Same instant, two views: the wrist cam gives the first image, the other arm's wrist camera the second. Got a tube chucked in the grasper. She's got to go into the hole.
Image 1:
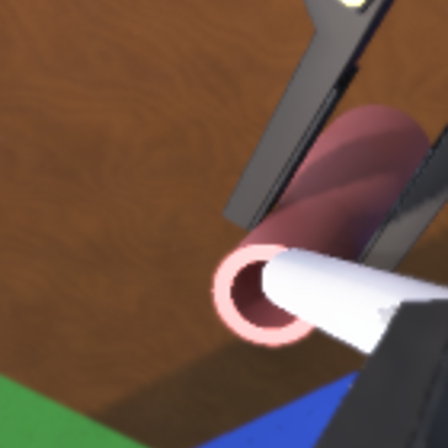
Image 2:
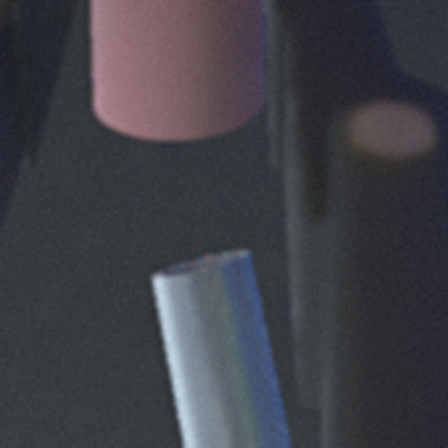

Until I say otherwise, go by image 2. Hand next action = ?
Tilt the tube's rear end 11 deg to the left and 27 deg further from the camera, pivoting on its leading end. Shift the tube 2.0 mm to the left and 10.8 mm further from the camera. Then push it straight in.
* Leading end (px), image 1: [294, 278]
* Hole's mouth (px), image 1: [268, 294]
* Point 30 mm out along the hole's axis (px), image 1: [211, 366]
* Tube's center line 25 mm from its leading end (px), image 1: [326, 291]
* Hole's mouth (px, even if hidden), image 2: [180, 99]
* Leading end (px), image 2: [201, 264]
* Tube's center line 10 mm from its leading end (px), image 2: [223, 370]
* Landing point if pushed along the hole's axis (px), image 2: [200, 147]
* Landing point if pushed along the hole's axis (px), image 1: [314, 253]
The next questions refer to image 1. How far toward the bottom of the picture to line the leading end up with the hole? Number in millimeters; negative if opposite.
7.3
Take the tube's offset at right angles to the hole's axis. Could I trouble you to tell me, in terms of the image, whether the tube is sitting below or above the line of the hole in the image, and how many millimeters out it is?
Above, 7.3 mm
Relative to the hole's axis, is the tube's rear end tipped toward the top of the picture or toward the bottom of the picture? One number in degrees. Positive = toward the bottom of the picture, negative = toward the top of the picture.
-13
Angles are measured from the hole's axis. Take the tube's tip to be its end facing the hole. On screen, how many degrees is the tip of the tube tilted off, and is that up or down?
13°, down
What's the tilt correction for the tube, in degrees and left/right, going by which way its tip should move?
25° right
